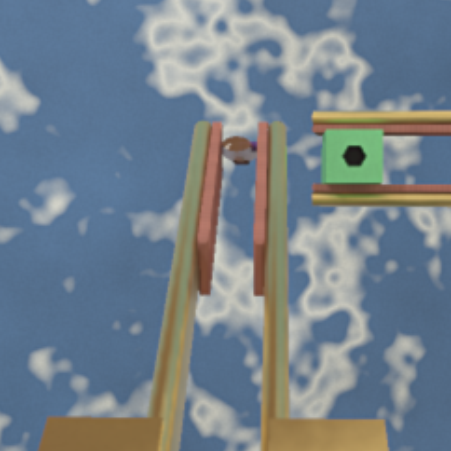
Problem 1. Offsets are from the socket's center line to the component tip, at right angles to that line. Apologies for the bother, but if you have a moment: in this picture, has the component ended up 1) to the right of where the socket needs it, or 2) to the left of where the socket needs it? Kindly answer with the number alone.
2

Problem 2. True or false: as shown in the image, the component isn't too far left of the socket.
False

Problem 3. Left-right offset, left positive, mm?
24.9 mm
